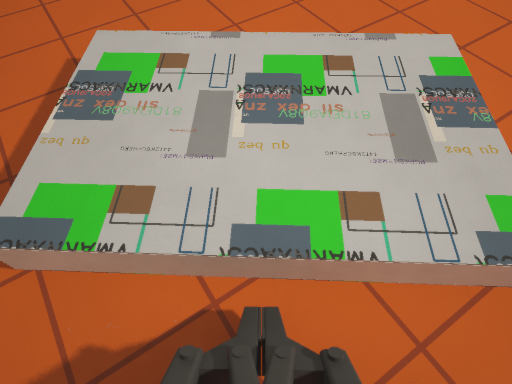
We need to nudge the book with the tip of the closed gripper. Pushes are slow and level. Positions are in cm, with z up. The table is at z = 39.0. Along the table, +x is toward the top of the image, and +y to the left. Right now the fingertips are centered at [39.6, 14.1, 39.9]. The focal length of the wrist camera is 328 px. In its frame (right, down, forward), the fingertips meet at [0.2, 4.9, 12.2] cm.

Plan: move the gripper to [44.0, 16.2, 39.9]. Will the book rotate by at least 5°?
Yes.

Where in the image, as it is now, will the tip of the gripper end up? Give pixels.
[211, 220]

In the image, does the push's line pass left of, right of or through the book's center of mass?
Left of it

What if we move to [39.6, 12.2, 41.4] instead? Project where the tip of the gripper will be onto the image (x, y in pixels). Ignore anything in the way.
[317, 313]

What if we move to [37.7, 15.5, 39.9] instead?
[220, 381]

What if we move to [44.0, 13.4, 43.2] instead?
[277, 175]

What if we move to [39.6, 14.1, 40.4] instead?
[261, 320]
